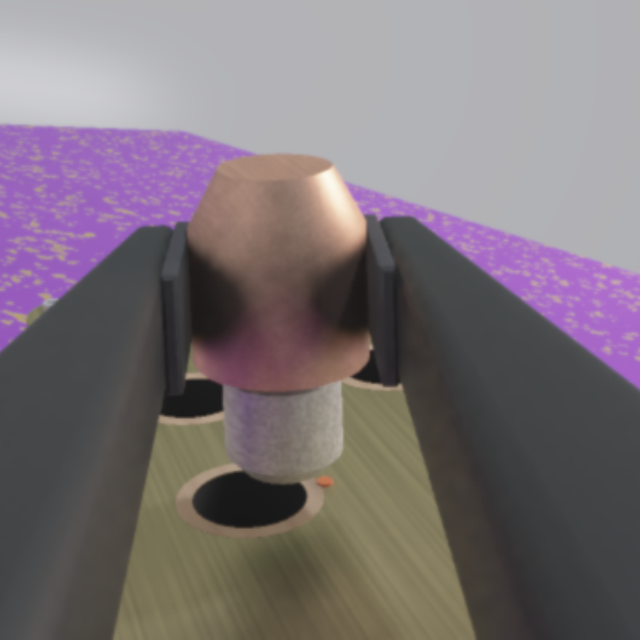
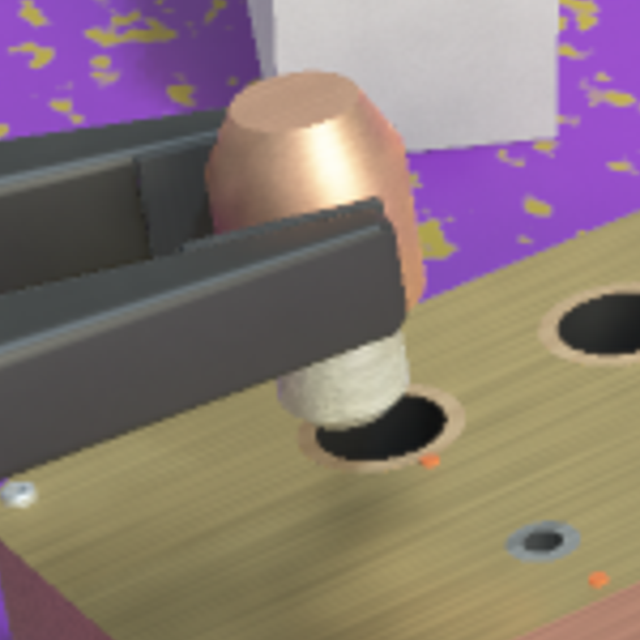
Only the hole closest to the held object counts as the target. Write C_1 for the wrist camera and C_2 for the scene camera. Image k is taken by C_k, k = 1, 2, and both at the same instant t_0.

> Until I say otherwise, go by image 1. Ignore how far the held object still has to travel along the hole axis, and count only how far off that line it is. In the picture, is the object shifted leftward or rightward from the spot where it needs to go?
It's shifted rightward.
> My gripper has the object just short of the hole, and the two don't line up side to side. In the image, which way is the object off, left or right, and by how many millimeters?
Right, 5 mm
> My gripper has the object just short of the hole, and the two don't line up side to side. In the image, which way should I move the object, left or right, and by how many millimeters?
Left, 5 mm
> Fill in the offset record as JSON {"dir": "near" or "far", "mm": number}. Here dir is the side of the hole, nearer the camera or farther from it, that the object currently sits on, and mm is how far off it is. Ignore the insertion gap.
{"dir": "near", "mm": 4}
